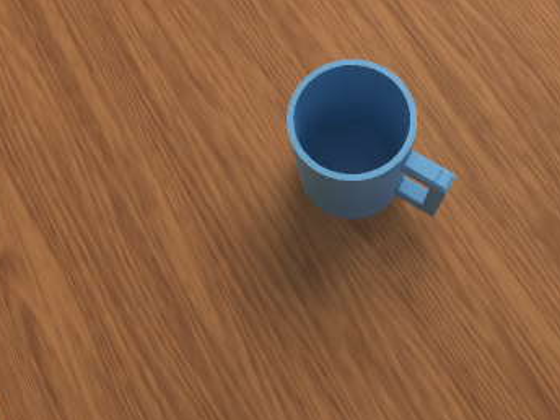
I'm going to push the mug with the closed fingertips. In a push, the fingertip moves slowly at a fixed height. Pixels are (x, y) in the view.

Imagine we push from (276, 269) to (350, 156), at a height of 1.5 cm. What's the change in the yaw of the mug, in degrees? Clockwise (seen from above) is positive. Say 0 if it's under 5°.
48
